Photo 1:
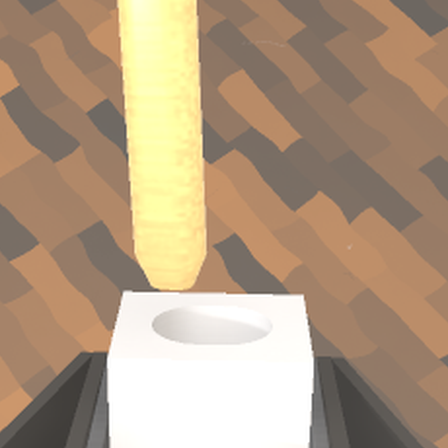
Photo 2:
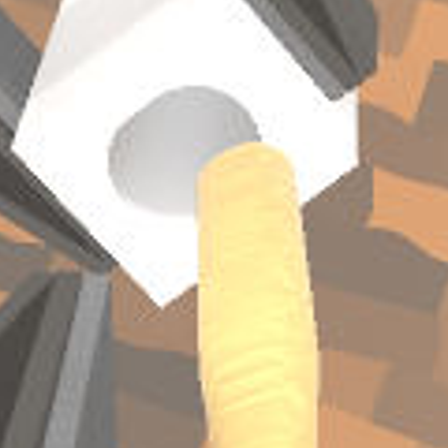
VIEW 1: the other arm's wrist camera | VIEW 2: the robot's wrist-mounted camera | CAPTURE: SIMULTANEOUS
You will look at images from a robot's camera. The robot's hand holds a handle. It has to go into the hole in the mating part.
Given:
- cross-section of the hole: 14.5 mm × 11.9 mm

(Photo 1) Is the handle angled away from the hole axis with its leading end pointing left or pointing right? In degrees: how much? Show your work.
Leading end at (172, 284)
30 mm back along its center line: (158, 26)
If it were straight, that would be at (172, 28)
The difference has a component of 14.2 px left
At about 9.1 px/mm, that's 14.2 / 9.1 = 1.6 mm
Its tail end leans asin(1.6 / 30) = 3° that way, so its leading end points right
Answer: right, 3 degrees
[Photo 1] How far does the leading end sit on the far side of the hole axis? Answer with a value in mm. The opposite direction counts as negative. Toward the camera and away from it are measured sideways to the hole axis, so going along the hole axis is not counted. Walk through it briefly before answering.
Photo 1: leading end at (172, 284), hole at (212, 324)
Photo 2: leading end at (244, 164), hole at (184, 156)
Let g be the gap along the axis, d the offset away from photo 1's camera, and s the offset to the right in photo 1
s ≈ -4.8 mm
In photo 1 it looks 4.8 mm out along the axis: 0.92 g + 0.39 d + 0.01 s = 4.8
In photo 2 it looks 5.3 mm across the axis (right is positive): 0.77 d - 0.63 s = 5.3
Solving: g = 4.0 mm, d = 3.0 mm
Answer: 3.0
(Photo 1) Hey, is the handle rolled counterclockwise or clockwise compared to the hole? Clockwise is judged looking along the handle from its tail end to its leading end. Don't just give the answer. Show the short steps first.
Across its leading end, its midline runs from (152, 283) to (192, 286)
Matched to the hole, that would run from (150, 285) to (194, 284)
So it's rolled about 19° clockwise
Answer: clockwise
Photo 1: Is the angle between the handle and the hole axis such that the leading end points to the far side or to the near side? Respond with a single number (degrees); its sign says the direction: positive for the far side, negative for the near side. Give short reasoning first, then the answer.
If it were straight, the handle would be seen about 69° from end-on
It's seen about 72° from end-on
Its tail end leans 72 - 69 = 3° to the far side, so its leading end points to the near side
Answer: -3
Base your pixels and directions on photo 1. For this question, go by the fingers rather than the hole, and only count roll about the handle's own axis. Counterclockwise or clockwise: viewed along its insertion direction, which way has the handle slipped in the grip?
It has slipped counterclockwise in the grip.
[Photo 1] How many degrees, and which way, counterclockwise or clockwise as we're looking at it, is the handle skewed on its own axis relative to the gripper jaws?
21 degrees counterclockwise
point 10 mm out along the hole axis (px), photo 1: (213, 245)
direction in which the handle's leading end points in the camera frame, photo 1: [0.03, 0.92, 0.39]
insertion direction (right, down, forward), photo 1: [-0.02, 0.90, 0.43]
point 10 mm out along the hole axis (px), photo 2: (176, 202)
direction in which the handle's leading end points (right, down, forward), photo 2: [-0.06, -0.44, 0.90]
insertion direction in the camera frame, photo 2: [0.01, -0.44, 0.90]
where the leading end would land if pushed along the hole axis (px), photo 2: (246, 146)
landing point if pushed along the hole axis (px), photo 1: (172, 315)
